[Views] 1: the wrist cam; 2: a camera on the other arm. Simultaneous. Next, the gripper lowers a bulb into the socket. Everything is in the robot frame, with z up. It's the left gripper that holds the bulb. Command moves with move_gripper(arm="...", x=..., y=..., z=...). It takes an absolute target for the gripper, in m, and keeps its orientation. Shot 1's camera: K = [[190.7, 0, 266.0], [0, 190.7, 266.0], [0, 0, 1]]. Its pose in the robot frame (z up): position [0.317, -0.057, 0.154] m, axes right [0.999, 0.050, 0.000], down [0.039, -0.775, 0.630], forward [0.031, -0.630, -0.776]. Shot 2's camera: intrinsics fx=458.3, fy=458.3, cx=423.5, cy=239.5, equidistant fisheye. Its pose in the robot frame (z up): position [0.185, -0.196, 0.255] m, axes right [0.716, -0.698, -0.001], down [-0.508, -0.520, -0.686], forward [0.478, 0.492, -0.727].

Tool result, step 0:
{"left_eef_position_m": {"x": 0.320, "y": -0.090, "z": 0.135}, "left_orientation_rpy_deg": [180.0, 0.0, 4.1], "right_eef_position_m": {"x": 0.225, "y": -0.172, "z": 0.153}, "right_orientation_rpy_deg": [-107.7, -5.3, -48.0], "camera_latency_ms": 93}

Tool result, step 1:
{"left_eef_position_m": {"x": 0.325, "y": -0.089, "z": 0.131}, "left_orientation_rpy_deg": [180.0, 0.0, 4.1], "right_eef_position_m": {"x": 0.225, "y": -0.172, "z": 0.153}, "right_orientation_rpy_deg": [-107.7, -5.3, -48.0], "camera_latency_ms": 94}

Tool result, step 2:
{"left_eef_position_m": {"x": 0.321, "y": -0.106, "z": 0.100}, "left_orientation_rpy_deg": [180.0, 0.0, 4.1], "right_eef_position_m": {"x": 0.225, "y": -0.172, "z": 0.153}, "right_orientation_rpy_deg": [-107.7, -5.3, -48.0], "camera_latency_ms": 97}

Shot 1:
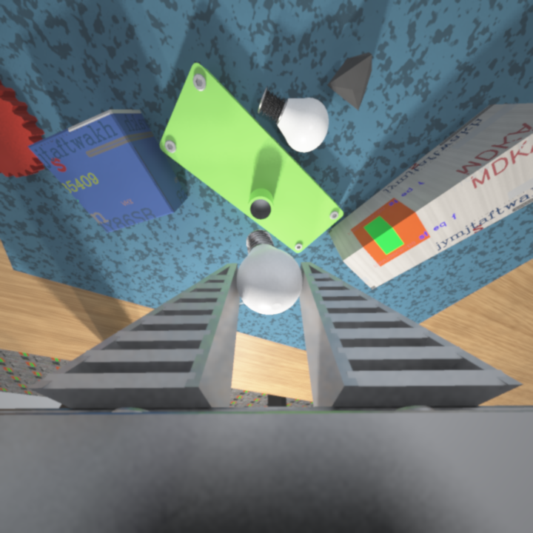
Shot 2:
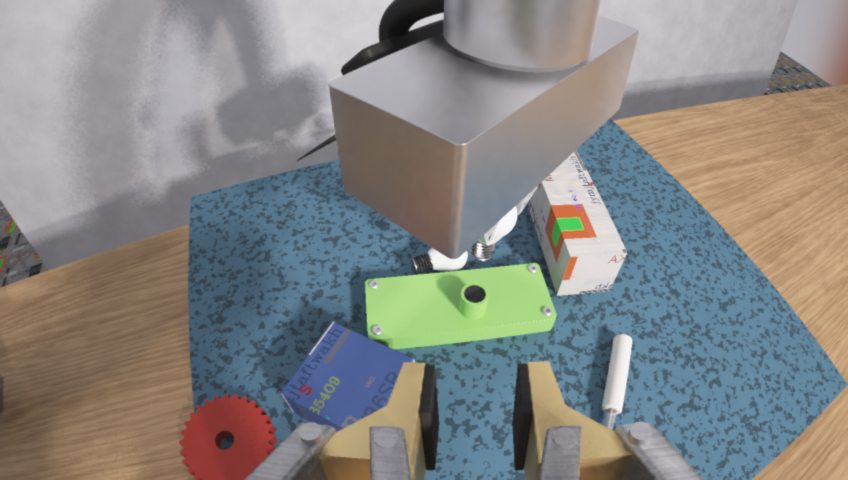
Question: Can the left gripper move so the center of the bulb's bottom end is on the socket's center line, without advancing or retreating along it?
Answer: move_gripper(arm="left", x=0.321, y=-0.106, z=0.100)
